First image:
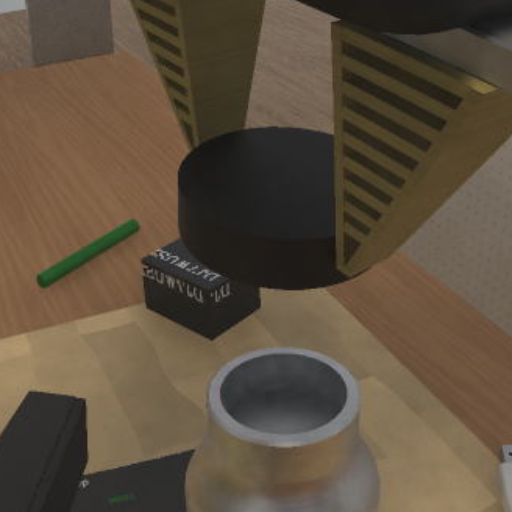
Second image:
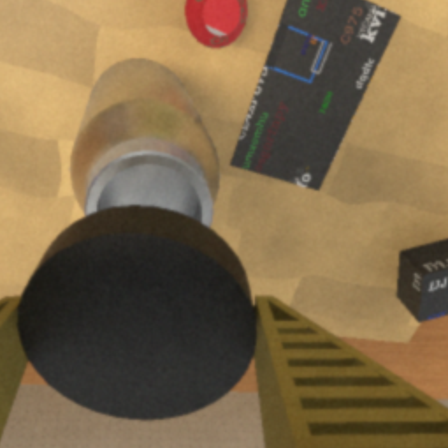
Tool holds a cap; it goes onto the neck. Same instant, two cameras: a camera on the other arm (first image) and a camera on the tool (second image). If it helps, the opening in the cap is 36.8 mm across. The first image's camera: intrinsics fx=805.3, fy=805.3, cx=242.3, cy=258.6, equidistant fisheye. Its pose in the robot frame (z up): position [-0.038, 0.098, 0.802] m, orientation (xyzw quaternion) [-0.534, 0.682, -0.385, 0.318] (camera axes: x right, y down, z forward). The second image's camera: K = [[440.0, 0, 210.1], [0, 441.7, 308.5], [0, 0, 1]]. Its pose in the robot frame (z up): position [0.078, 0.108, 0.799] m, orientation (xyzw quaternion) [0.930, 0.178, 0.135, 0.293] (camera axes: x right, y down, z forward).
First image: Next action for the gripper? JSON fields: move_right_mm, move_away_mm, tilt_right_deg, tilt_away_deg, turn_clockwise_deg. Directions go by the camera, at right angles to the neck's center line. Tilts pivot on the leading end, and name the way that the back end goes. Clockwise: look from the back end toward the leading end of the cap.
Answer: {"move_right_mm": 0.1, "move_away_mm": 3.3, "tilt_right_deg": -3, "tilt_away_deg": 6, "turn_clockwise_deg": 0}
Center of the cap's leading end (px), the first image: (283, 225)
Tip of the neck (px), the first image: (283, 391)
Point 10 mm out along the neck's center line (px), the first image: (283, 356)
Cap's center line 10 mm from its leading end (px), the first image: (286, 181)
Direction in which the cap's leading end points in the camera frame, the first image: [-0.03, 0.80, 0.59]
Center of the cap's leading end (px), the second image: (145, 304)
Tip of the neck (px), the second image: (150, 216)
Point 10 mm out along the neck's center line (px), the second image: (151, 233)
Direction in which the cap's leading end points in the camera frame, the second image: [-0.02, -0.58, 0.81]
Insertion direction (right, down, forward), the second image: [-0.15, -0.59, 0.79]
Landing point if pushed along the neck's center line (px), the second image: (140, 209)
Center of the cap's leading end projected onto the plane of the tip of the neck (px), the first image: (282, 400)

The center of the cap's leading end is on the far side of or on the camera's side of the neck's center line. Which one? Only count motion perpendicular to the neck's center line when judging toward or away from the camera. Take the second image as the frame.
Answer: Camera's side

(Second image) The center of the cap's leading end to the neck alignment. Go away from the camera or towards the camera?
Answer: Away
